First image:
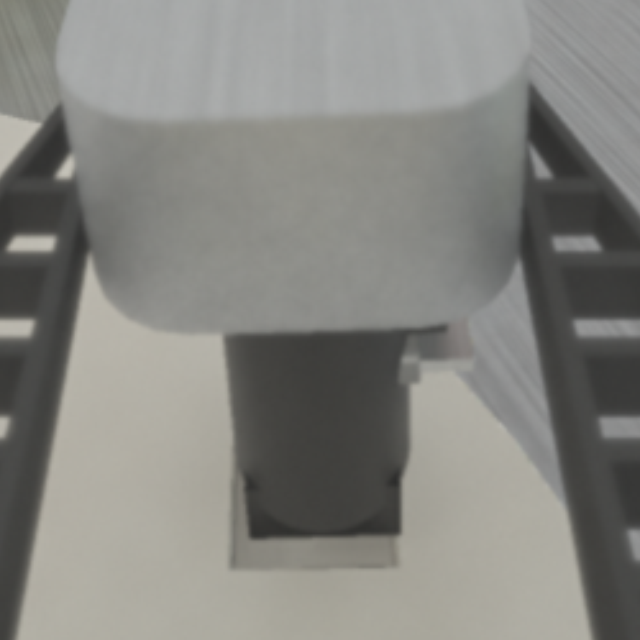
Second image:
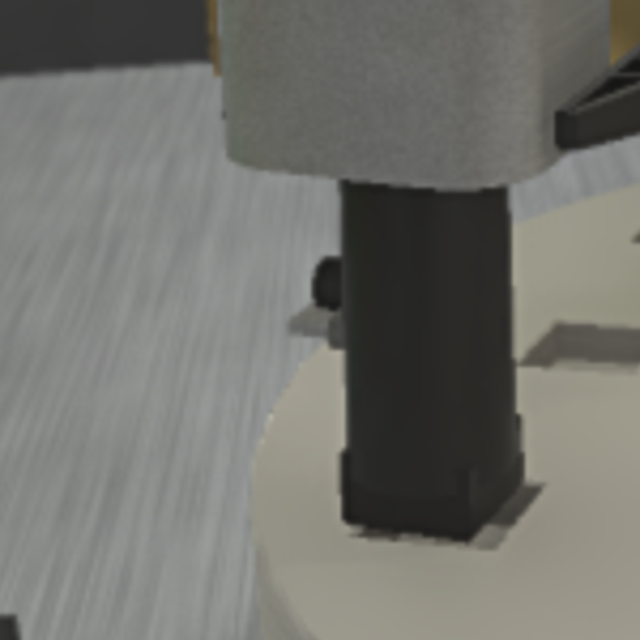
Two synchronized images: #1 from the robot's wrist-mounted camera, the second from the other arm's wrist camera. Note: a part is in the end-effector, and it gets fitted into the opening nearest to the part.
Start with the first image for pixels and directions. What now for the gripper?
Tilt the part's top 3° to the right, pivoting on its tip. Move the part 1.5 mm to the left and 1.3 mm toward the viewer. Then guide it straight in.
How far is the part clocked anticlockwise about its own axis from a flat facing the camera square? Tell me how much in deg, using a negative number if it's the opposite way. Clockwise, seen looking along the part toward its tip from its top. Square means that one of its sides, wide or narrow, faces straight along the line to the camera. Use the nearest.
-3
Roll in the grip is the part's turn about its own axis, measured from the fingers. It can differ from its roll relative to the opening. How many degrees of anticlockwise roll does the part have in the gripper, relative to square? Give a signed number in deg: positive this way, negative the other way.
0
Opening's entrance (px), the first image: [311, 483]
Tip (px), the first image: [324, 466]
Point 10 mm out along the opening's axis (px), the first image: [311, 426]
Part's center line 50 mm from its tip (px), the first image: [304, 137]
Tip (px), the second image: [434, 505]
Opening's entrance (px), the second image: [451, 509]
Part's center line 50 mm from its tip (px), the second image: [422, 108]
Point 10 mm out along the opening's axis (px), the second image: [445, 432]
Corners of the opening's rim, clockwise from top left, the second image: [412, 472], [544, 483], [492, 548], [353, 535]
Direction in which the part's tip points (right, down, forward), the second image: [-0.01, 0.96, 0.26]
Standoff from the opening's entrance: 0.9 mm
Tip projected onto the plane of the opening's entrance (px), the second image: [435, 512]
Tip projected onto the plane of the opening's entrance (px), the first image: [324, 472]
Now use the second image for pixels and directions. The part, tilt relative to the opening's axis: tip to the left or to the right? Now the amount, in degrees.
Left, 2°
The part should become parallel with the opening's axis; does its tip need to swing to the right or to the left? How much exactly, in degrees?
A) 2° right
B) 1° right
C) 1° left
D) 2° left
A
